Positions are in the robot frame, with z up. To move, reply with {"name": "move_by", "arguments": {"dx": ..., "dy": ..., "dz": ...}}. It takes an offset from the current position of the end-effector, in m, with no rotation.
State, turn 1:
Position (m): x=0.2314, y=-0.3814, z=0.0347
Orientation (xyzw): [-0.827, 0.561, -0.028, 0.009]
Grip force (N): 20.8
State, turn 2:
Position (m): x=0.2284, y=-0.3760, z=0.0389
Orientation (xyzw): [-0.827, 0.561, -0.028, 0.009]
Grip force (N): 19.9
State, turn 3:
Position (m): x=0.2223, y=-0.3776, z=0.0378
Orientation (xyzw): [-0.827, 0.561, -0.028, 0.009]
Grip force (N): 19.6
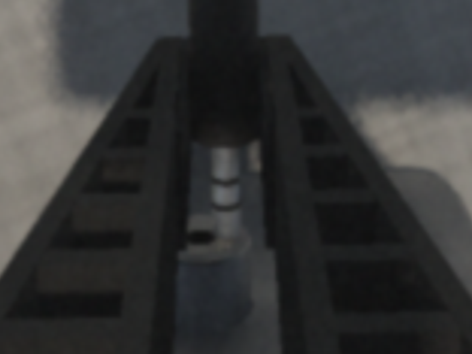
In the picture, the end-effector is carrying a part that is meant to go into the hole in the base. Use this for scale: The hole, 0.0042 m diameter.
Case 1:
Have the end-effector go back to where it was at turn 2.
{"name": "move_by", "arguments": {"dx": 0.0061, "dy": 0.0016, "dz": 0.0011}}
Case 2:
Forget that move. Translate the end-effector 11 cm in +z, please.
{"name": "move_by", "arguments": {"dx": 0.0000, "dy": 0.0000, "dz": 0.1100}}
